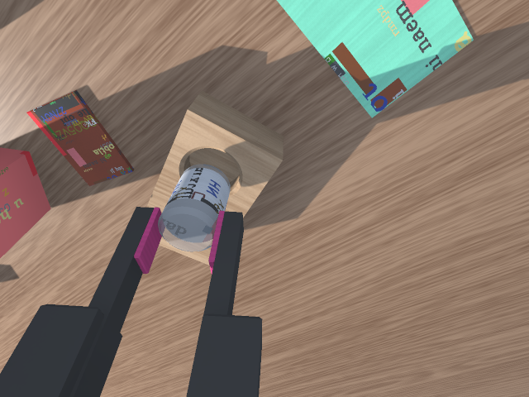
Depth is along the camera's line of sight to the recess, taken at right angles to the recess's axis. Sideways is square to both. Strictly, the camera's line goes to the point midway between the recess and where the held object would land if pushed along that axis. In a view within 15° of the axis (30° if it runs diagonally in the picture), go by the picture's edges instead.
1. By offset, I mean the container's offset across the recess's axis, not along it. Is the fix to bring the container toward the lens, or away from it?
Toward the lens, 1.1 mm.

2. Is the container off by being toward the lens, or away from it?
Away from the lens, 1.1 mm.

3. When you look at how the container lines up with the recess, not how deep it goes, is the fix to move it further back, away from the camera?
No
